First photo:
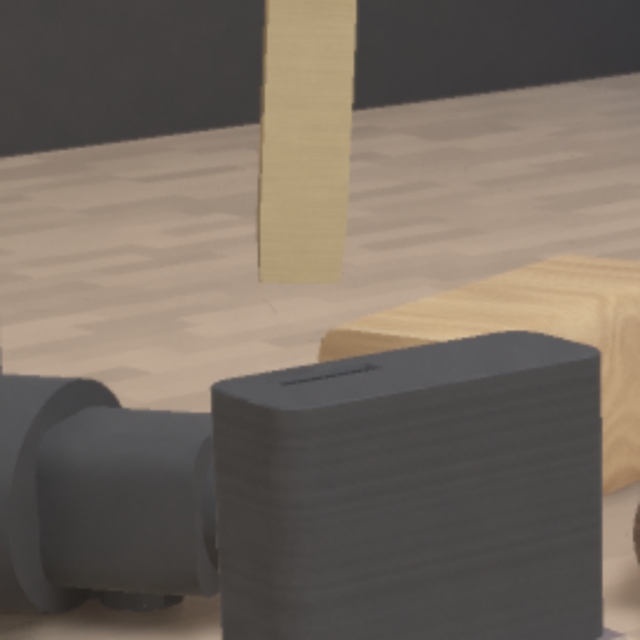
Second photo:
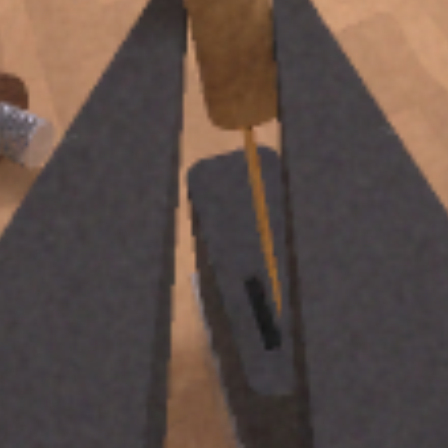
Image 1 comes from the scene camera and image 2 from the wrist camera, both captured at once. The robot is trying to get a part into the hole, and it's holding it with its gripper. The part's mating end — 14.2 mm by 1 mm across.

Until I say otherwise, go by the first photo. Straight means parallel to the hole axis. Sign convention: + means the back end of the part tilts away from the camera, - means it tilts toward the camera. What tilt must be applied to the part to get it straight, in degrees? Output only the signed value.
-6.2
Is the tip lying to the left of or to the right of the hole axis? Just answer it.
left
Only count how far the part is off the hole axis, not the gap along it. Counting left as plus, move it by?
-3.4 mm
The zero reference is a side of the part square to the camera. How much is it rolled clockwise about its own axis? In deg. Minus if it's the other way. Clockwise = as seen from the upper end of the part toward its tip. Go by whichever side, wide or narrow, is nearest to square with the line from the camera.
-28.7
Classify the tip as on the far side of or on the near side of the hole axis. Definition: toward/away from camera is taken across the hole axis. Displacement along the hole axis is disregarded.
near side
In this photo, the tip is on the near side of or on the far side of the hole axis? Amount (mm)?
4.0 mm to the near side
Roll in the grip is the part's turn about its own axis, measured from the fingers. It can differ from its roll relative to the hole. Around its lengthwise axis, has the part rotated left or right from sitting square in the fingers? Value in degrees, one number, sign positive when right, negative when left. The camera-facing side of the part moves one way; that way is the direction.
9.4
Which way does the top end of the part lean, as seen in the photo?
Right
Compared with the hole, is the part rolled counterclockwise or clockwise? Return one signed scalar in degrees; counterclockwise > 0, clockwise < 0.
-5.4
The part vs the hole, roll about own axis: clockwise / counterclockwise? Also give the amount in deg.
5.4° clockwise
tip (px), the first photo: (299, 283)
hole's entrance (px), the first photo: (325, 374)
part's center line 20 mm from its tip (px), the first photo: (305, 142)
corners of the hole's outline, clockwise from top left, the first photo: (272, 380), (365, 364), (378, 368), (285, 384)
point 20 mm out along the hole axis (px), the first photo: (321, 239)
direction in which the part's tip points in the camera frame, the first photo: [-0.06, 0.98, 0.20]
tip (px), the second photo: (273, 288)
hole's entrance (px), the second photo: (262, 310)
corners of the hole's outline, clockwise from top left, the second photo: (243, 279), (258, 274), (281, 344), (266, 349)
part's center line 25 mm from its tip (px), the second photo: (258, 196)
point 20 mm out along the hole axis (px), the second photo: (258, 251)
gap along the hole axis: 14.4 mm
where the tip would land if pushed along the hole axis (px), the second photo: (276, 330)
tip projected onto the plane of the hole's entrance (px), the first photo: (303, 380)
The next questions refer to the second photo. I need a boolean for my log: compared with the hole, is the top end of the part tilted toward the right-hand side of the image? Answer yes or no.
no
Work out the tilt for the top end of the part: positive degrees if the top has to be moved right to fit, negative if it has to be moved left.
+4.4°
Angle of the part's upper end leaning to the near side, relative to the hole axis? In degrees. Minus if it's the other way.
-6.3
